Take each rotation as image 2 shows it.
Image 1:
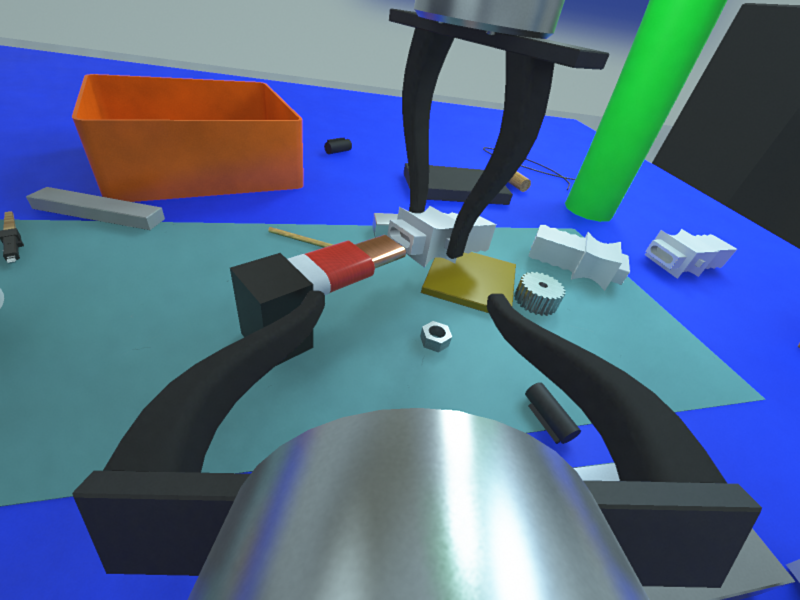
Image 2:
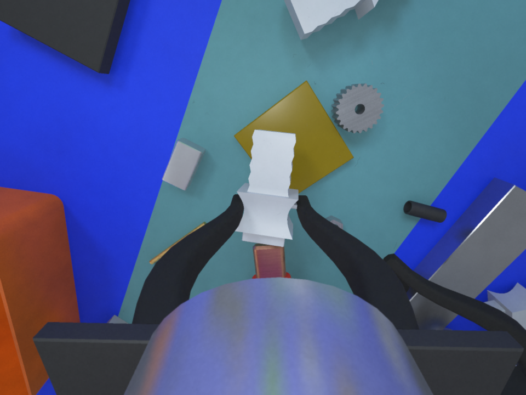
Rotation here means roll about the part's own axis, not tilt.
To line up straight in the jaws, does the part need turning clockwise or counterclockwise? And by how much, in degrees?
6° counterclockwise
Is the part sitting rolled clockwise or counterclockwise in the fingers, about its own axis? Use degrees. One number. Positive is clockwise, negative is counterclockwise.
6
